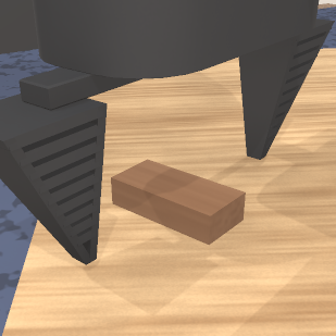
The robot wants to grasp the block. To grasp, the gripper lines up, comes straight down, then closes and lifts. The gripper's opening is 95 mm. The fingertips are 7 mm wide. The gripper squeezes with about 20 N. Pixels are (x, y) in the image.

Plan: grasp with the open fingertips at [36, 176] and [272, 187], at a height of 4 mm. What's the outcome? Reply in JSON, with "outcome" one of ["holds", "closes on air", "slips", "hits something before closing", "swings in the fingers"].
{"outcome": "slips"}
